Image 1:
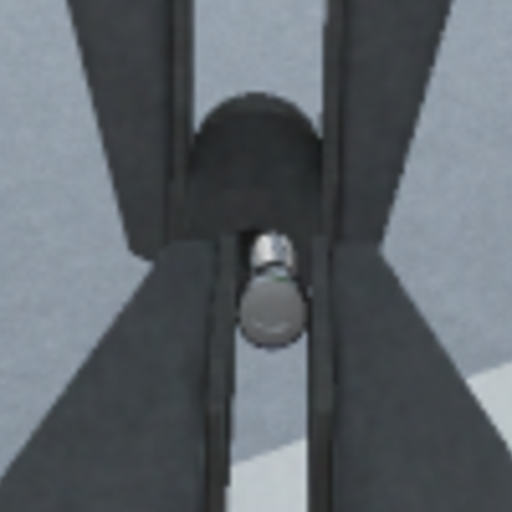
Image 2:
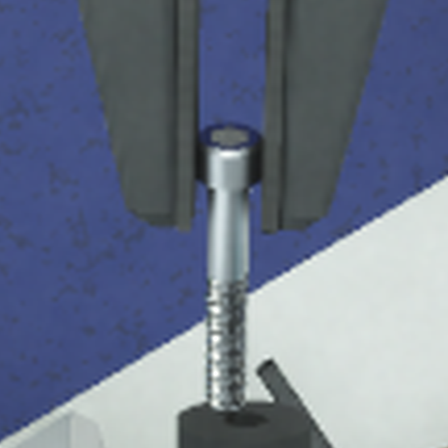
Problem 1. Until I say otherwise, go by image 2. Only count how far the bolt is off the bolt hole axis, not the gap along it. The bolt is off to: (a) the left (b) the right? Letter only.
a
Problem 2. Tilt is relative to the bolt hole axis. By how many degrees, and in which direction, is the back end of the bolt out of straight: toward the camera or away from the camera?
17°, toward the camera
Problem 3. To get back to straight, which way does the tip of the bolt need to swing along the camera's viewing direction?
Toward the camera
